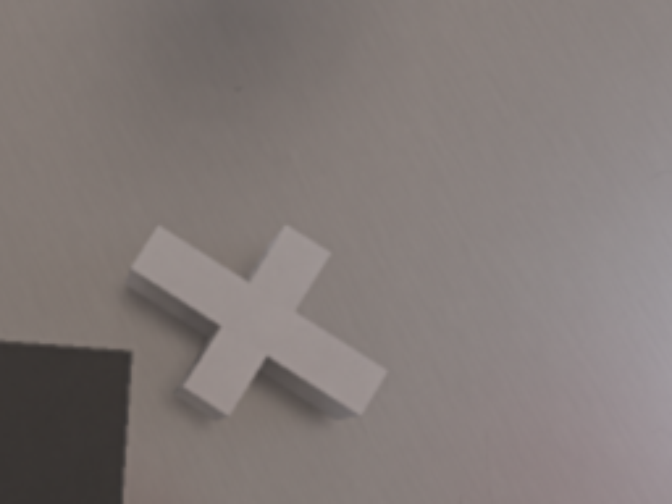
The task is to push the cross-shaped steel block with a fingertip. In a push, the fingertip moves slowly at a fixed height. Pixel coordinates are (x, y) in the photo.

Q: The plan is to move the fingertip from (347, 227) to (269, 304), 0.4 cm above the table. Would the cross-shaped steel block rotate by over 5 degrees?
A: No
